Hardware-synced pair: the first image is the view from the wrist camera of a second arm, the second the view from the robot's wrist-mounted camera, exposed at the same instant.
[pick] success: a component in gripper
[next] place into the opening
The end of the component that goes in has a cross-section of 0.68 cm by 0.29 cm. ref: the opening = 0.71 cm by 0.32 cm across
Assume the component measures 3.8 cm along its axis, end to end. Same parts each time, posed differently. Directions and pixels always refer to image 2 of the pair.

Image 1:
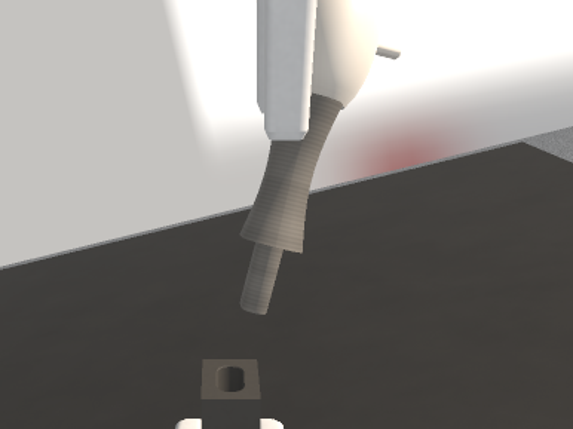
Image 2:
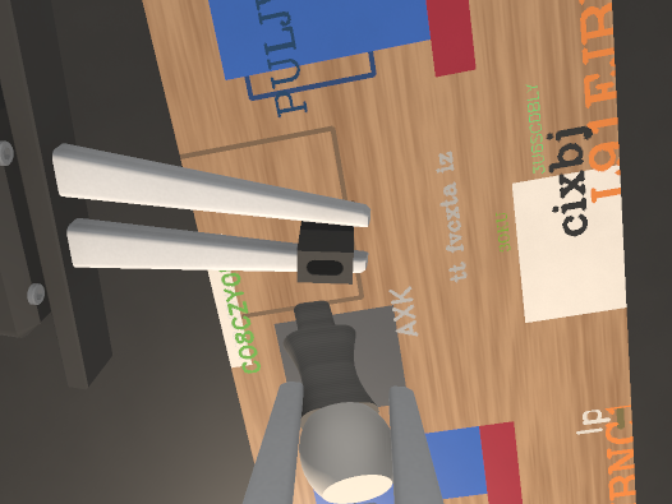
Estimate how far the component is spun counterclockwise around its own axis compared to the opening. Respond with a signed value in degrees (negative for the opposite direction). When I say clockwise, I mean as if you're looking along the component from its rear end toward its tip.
0.0
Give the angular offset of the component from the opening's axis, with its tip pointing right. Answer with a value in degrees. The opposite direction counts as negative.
-14.7
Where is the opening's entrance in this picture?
[324, 267]
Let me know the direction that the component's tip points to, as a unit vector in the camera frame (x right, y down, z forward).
[-0.17, -0.72, 0.68]

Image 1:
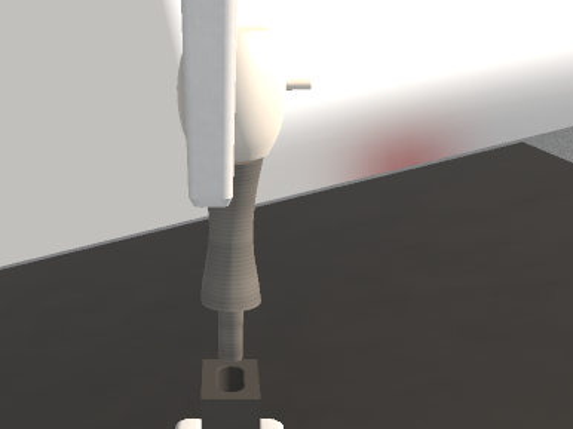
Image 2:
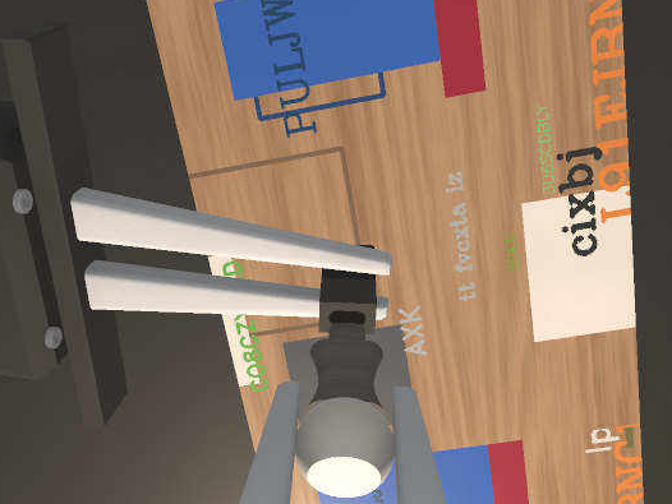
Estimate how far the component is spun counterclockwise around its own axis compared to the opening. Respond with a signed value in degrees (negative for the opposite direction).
0.0
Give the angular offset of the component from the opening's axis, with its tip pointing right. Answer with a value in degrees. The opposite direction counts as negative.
0.0
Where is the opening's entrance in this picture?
[347, 318]
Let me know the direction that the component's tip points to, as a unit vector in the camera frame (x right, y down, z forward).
[0.07, -0.53, 0.85]

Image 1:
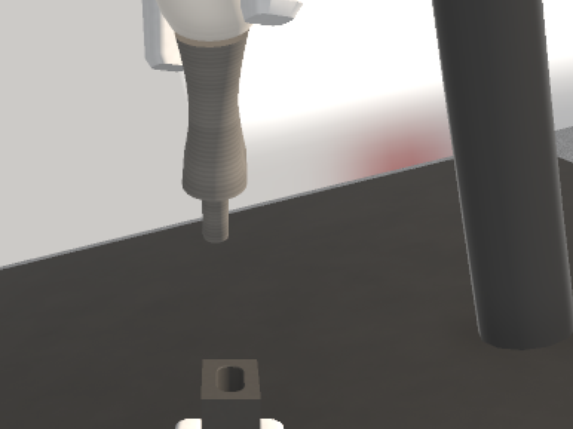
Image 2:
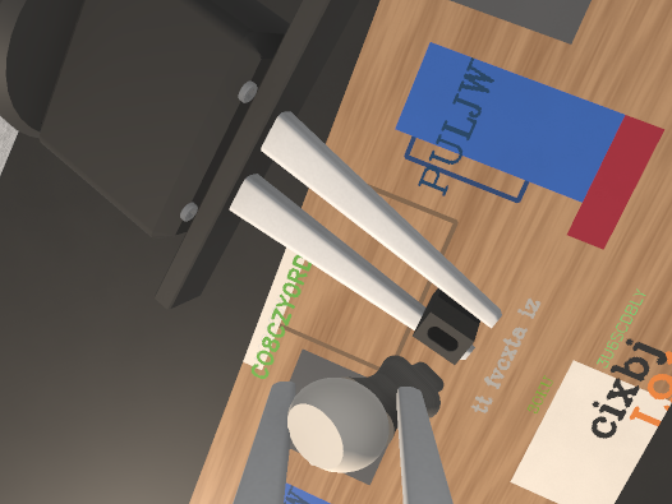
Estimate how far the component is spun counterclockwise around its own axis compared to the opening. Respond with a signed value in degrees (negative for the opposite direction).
-0.6
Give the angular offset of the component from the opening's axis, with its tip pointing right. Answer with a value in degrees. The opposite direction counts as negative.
18.9
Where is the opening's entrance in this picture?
[442, 339]
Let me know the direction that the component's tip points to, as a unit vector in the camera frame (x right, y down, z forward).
[0.59, -0.14, 0.79]

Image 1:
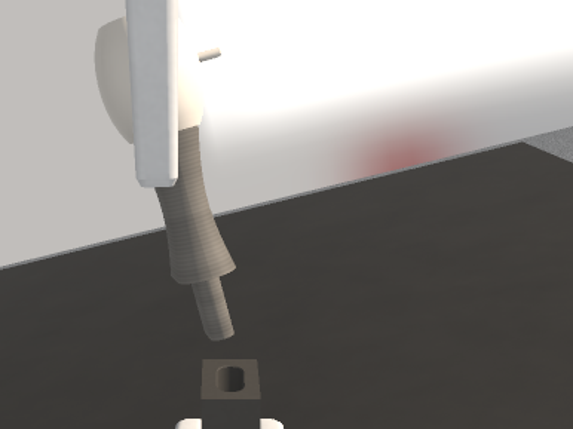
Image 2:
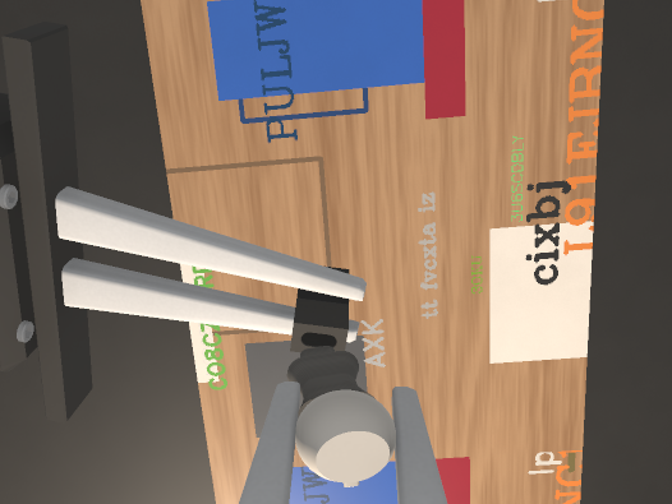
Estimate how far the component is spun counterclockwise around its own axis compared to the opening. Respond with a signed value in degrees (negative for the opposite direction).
12.7
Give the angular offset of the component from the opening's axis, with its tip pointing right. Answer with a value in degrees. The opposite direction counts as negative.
-9.6
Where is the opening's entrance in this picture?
[318, 340]
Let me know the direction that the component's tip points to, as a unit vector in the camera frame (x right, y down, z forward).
[-0.11, -0.31, 0.94]
